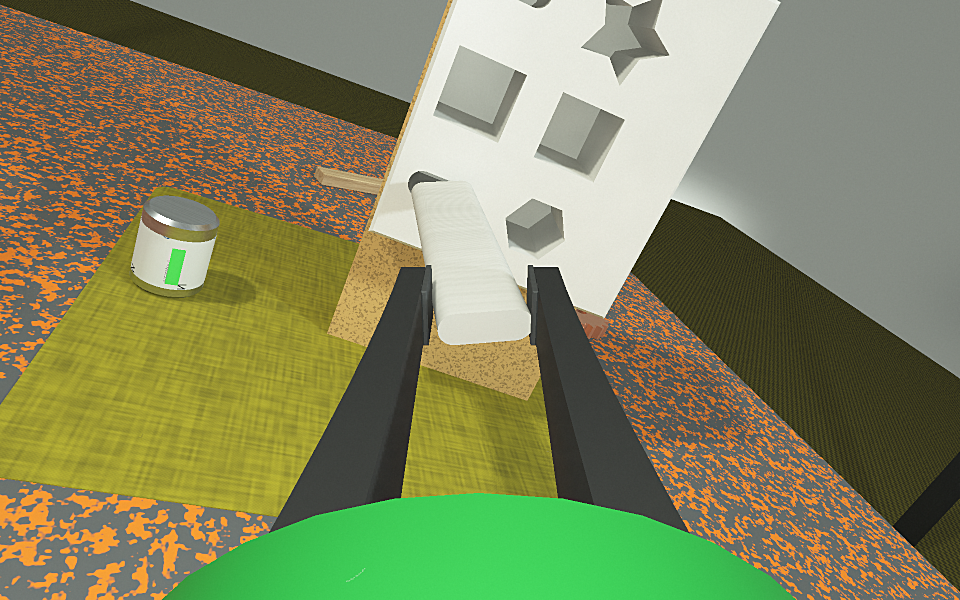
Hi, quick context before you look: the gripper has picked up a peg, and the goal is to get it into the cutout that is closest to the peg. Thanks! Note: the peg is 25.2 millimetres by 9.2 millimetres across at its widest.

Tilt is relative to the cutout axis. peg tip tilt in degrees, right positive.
-7
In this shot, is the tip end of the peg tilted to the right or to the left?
It's tilted to the left.
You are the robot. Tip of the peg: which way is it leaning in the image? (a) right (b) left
b
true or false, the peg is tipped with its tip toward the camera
true
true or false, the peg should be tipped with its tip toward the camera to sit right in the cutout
false
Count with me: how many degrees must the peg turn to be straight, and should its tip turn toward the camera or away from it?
2 degrees, away from the camera.
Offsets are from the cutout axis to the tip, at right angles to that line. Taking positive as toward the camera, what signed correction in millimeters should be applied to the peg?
-0.8 mm
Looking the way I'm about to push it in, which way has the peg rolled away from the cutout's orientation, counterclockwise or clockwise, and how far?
Counterclockwise, 23°.
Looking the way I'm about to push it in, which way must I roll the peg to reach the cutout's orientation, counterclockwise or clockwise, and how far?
Clockwise, 23°.
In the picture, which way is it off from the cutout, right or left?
right
